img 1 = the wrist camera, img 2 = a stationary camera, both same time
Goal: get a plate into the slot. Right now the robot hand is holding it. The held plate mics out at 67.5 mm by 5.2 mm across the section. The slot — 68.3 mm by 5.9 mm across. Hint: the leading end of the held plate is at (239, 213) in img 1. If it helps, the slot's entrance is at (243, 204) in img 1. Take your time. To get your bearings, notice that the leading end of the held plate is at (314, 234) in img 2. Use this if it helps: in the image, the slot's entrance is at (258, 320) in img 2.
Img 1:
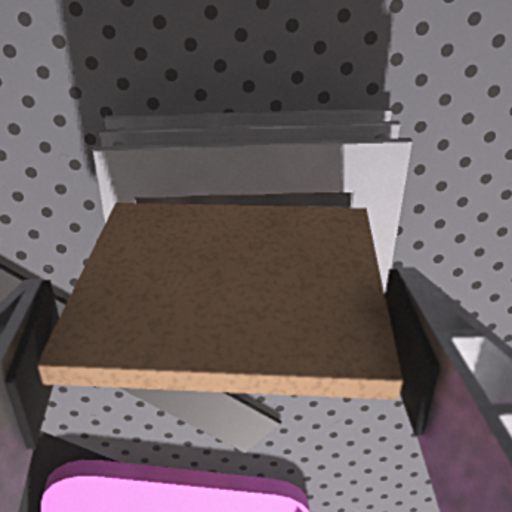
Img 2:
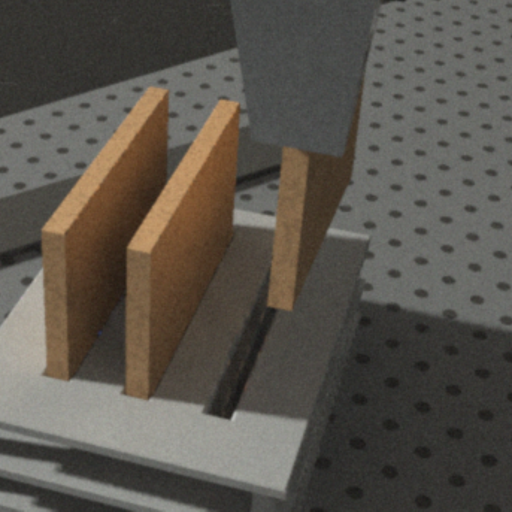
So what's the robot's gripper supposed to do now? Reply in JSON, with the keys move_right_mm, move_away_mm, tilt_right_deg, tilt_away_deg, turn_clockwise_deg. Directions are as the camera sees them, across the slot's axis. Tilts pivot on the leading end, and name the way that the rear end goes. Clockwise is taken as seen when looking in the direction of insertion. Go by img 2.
{"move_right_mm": -11.1, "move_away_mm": -0.4, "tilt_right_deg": -1, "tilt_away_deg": -6, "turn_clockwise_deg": 0}
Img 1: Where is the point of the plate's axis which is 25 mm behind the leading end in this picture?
(232, 264)
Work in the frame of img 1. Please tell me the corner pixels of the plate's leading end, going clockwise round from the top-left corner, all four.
(115, 202), (366, 207), (364, 224), (117, 219)
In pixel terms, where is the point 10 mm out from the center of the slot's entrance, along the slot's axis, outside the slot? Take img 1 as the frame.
(245, 219)
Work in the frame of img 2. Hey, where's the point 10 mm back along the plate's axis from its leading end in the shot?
(318, 196)
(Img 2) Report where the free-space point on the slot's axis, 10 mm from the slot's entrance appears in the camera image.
(261, 287)
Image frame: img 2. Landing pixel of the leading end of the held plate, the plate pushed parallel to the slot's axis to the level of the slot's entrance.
(304, 324)
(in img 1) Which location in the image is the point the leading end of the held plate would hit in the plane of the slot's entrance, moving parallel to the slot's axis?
(235, 172)
